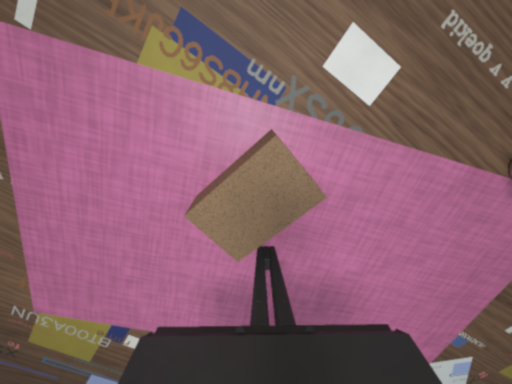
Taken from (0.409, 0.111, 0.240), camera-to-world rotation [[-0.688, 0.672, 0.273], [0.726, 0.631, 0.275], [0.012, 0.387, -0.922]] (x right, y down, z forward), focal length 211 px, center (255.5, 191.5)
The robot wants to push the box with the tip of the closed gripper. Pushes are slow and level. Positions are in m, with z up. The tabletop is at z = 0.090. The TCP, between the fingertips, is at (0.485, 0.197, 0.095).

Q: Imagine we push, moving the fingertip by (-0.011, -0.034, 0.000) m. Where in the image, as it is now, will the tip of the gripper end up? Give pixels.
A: (244, 218)

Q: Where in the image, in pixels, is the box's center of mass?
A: (254, 196)

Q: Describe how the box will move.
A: It slides, and turns clockwise by about 20° (seen from above).

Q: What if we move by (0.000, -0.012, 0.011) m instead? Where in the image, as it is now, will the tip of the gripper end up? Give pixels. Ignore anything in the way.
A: (255, 251)

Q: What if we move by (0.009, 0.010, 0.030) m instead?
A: (269, 292)
